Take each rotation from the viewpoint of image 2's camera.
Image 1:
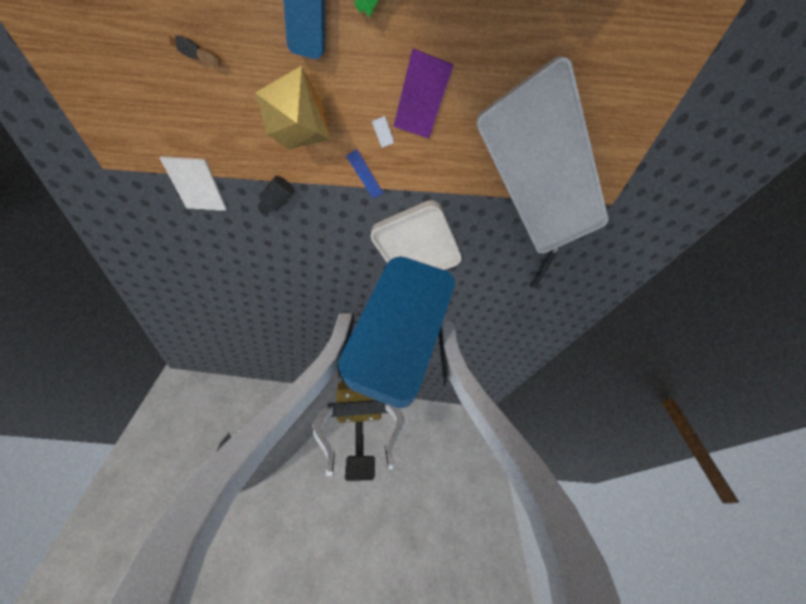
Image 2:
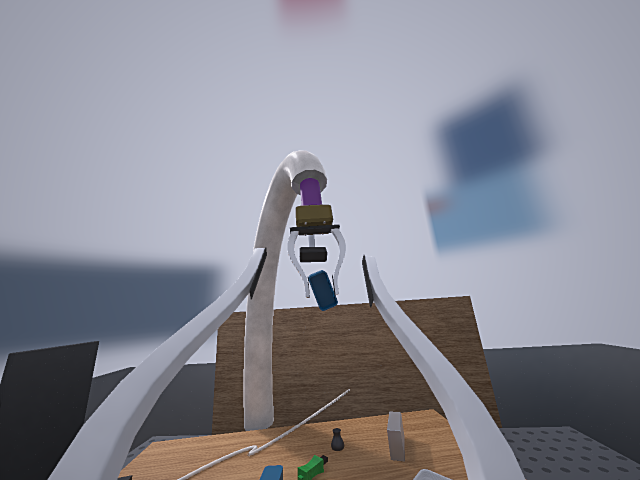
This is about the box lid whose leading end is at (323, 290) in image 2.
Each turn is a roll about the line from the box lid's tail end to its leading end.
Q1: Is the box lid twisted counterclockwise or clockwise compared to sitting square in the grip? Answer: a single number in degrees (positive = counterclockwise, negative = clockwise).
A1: 17.3
